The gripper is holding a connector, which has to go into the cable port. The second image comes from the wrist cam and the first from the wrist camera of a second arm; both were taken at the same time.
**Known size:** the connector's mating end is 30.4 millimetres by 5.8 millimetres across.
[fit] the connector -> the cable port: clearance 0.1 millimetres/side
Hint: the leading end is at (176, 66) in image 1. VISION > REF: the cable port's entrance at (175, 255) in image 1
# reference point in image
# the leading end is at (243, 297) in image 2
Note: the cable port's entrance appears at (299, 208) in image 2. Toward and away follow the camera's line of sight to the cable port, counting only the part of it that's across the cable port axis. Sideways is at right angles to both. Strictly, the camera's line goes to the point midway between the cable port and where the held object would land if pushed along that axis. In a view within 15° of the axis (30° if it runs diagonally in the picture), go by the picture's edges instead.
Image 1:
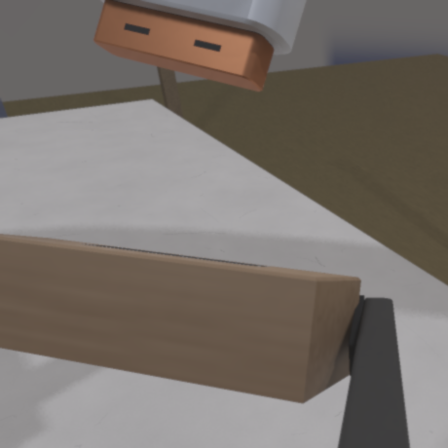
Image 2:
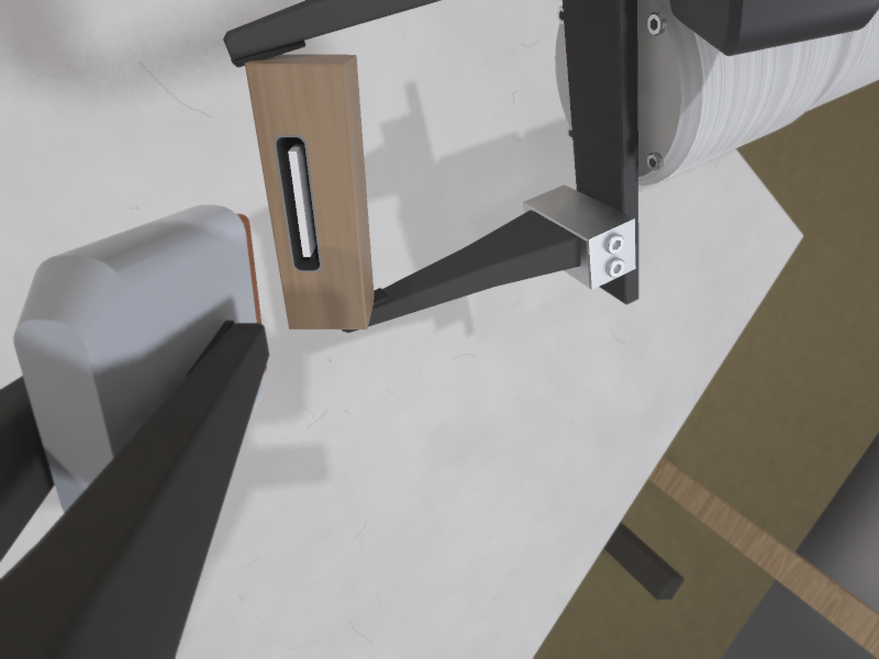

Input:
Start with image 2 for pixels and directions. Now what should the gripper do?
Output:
Tilt the connector's tail end 3° right and 10° down in the image, pivoting on its leading end. Shift the connector 3.7 mm right and 5.7 mm up in the image. Then slide it straight in.
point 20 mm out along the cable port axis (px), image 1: (187, 129)
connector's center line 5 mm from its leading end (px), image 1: (185, 37)
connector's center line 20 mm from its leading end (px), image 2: (190, 340)
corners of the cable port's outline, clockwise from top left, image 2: (275, 137), (303, 137), (320, 270), (295, 270)
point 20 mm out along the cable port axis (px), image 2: (275, 243)
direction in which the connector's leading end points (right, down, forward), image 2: [0.06, -0.37, 0.93]
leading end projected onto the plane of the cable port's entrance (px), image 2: (286, 232)
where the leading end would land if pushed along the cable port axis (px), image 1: (159, 252)
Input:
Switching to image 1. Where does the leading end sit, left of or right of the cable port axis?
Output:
left
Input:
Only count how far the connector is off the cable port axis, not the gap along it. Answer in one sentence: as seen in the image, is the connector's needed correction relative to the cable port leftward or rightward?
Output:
Its needed correction is rightward.
